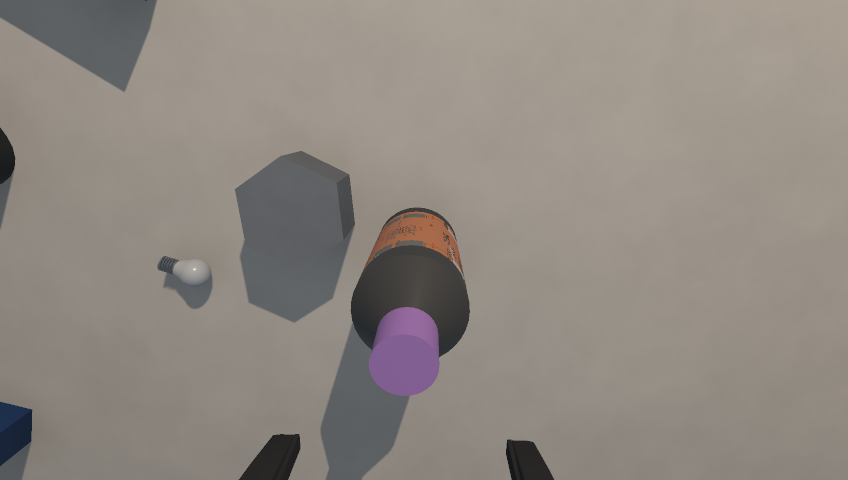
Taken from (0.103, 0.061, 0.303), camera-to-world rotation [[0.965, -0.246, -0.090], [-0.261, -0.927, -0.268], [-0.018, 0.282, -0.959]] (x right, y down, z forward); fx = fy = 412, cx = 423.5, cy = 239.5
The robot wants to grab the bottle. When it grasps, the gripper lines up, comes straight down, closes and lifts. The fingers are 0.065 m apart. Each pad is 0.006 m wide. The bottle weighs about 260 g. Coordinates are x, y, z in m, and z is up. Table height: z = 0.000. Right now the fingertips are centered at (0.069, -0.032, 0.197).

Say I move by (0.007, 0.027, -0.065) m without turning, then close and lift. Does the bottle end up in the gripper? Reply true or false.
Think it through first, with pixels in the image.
Open fingertips: (338, 280) and (483, 283)
Their height above the table: 0.132 m
Way in: clear.
Between the pads: nothing. They close 0.005 m to the side of it.
Answer: false
